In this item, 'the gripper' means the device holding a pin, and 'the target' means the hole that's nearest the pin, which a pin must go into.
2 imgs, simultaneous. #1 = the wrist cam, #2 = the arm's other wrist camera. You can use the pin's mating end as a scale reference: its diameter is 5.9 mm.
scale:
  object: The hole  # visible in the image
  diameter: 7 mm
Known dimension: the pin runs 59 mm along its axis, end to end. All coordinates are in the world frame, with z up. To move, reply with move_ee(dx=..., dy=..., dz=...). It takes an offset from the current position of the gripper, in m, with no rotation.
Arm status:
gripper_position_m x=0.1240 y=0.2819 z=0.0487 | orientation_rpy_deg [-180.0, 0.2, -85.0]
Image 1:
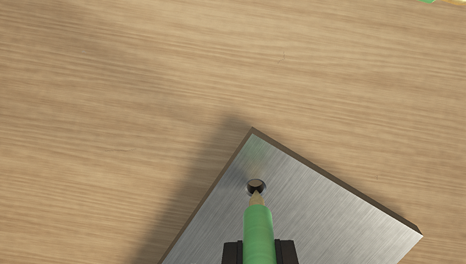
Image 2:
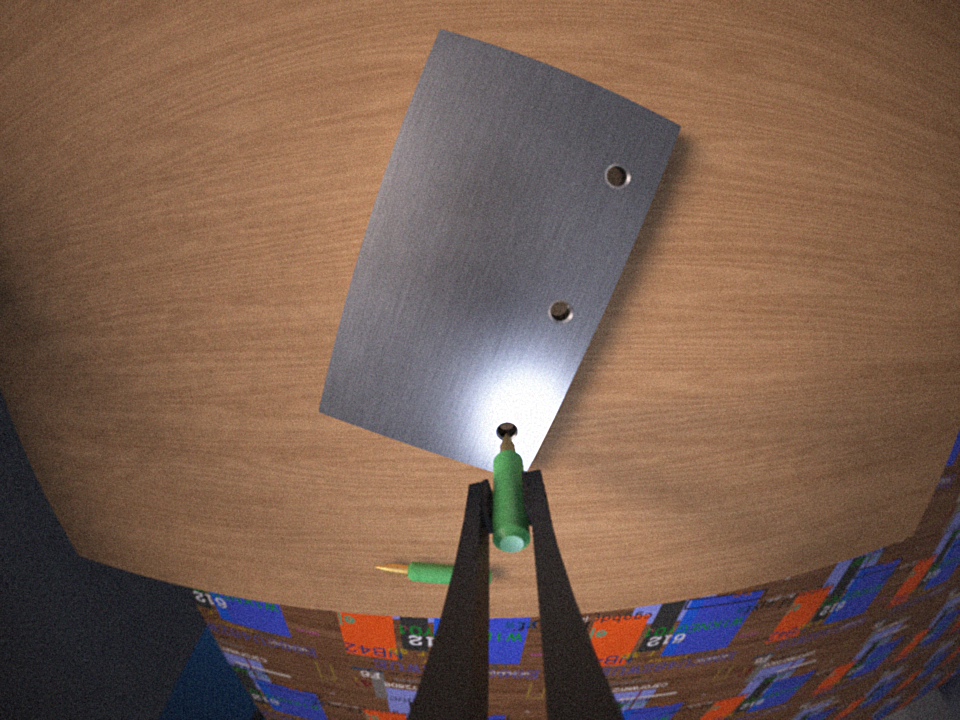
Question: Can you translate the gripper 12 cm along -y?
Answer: move_ee(dx=0.0000, dy=-0.1200, dz=0.0000)
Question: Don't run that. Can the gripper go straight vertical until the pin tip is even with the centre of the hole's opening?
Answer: move_ee(dx=0.0000, dy=0.0000, dz=-0.0020)
